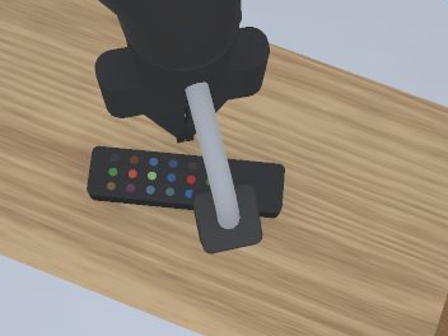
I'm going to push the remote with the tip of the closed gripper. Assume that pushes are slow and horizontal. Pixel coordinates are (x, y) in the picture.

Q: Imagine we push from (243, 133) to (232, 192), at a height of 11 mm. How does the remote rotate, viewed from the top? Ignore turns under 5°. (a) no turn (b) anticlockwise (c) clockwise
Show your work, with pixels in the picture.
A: In the picture, it goes mostly down.
The center of mass is at (186, 182).
The push's line passes right of the center of mass.
Pushing down, right of the center of mass, turns it clockwise.
Answer: c
